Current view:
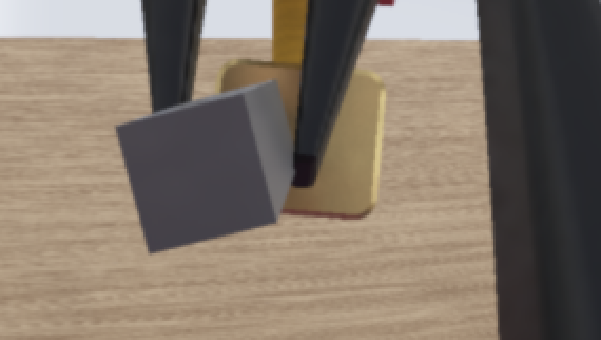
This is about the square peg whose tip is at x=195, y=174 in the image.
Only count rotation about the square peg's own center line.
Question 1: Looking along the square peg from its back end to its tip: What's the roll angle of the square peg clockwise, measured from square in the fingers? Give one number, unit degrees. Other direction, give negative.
19

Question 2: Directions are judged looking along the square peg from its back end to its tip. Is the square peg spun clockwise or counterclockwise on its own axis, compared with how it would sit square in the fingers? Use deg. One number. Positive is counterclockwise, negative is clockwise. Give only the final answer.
-19

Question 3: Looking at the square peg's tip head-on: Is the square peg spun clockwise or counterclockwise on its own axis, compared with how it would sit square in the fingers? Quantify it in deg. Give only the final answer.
19 deg counterclockwise

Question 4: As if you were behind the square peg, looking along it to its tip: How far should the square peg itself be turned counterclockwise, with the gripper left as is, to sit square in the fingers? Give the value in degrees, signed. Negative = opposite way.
19
